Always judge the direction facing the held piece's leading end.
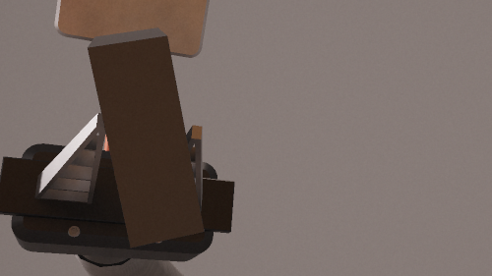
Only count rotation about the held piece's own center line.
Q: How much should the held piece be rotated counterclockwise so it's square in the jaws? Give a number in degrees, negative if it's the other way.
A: -19
